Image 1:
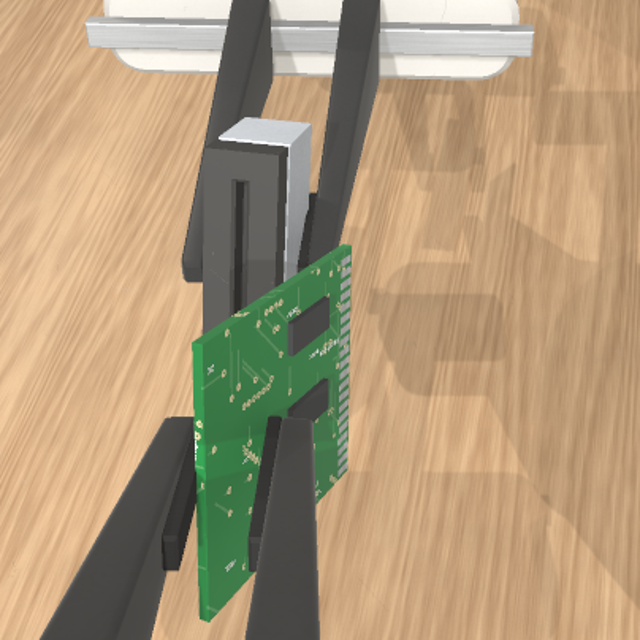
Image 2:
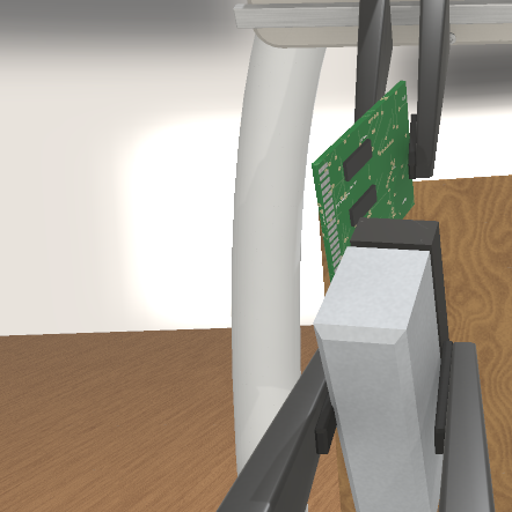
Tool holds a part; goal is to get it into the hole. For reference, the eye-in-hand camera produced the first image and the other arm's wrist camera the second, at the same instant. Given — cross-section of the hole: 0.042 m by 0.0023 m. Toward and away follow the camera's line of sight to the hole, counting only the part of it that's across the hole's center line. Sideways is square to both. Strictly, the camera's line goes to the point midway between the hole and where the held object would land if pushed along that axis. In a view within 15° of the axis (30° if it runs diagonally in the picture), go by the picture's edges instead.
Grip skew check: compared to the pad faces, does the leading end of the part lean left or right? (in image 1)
Right
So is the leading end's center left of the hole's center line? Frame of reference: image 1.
No
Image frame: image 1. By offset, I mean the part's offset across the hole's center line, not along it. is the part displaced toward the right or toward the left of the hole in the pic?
toward the right
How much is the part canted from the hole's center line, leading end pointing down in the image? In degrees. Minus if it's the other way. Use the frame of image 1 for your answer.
1.1
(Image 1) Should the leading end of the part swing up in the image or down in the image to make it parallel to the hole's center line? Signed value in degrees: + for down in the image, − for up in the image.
-1.1
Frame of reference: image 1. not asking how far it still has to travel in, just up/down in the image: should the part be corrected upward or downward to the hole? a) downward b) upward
b
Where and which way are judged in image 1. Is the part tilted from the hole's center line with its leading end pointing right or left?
Right
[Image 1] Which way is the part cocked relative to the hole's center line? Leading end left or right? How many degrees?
14.5 degrees right
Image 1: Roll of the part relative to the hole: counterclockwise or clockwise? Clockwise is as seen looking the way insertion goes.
Counterclockwise
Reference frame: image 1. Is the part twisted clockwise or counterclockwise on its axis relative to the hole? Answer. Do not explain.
Counterclockwise
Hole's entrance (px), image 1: (238, 284)
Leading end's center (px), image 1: (345, 359)
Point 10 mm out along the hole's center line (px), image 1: (223, 303)
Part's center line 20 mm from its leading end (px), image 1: (288, 410)
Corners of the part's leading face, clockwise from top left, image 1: (343, 244), (352, 246), (348, 468), (339, 466)
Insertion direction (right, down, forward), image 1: [0.19, -0.27, 0.94]
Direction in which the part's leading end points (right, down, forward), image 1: [0.43, -0.23, 0.87]
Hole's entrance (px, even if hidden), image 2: (412, 325)
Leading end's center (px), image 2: (325, 236)
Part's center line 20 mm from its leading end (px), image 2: (366, 191)
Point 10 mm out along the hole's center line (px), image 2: (422, 292)
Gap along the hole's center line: 26.8 mm
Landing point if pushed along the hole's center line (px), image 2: (286, 315)
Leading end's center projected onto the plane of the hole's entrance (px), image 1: (372, 299)
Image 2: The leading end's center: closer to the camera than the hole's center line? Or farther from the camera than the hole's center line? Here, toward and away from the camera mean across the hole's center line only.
Farther
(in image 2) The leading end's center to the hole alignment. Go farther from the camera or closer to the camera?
Closer
